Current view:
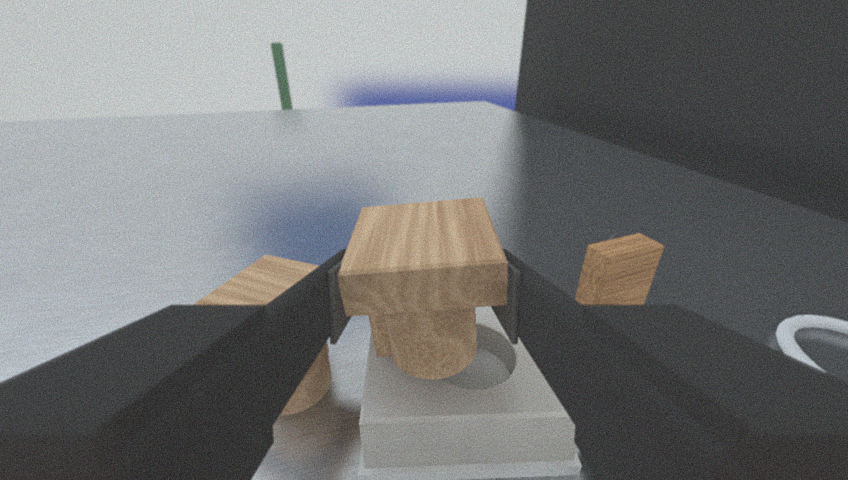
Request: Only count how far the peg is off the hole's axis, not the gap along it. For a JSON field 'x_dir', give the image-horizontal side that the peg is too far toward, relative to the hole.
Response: left
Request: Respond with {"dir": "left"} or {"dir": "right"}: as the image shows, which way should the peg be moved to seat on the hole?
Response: {"dir": "right"}
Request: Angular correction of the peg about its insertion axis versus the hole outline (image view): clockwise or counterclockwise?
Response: counterclockwise
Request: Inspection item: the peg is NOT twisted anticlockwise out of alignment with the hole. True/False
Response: True
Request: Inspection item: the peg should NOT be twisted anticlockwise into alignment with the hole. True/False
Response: False
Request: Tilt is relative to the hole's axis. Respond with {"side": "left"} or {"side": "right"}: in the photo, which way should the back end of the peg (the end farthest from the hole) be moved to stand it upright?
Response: {"side": "right"}
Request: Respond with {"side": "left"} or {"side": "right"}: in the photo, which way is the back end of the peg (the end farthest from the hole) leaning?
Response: {"side": "left"}
